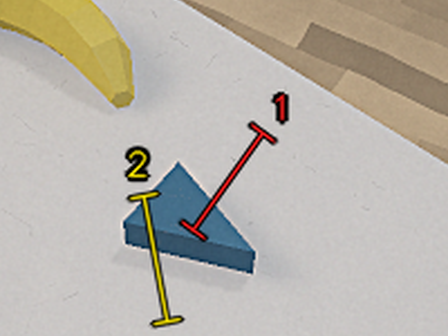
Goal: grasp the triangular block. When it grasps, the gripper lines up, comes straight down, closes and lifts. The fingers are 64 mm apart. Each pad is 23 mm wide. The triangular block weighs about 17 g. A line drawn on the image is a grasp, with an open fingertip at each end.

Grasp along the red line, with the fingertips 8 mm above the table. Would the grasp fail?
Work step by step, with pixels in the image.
Open fingertips: [193, 230] and [262, 133]
Way in: a finger hits the triangular block at [211, 242].
Answer: Yes
